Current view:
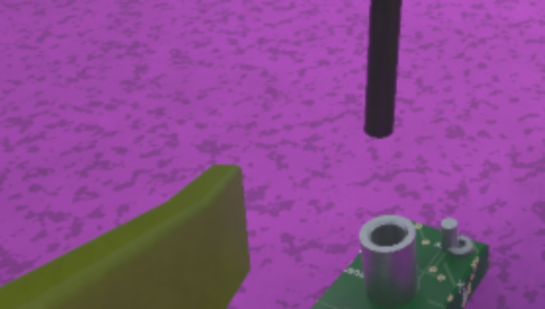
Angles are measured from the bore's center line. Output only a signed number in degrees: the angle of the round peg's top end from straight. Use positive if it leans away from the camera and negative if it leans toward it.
7

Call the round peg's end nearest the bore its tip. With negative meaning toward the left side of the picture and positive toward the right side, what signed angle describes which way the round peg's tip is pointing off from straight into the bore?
-7°
